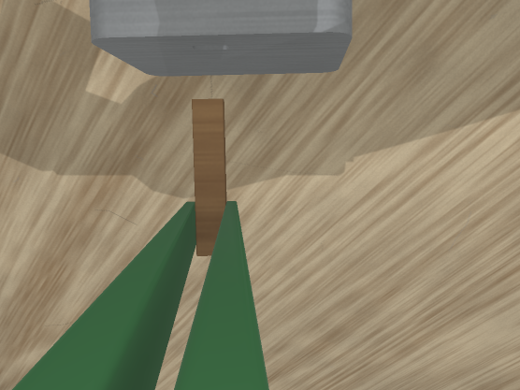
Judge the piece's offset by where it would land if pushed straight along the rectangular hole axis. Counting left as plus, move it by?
-1 mm
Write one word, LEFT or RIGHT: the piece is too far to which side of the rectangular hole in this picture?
LEFT
